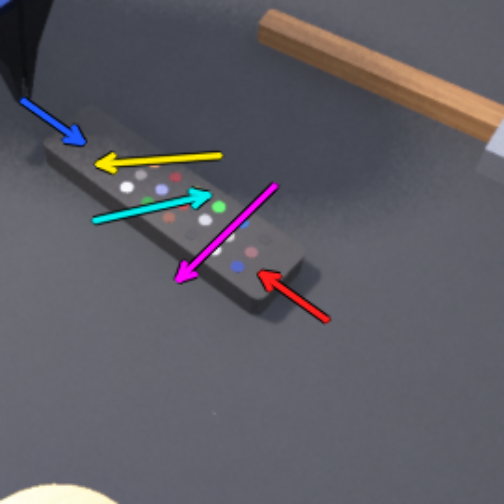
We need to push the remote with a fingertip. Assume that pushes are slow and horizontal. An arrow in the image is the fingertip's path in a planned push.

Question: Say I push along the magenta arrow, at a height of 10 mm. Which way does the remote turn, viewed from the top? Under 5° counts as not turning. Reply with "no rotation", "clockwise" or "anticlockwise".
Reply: clockwise
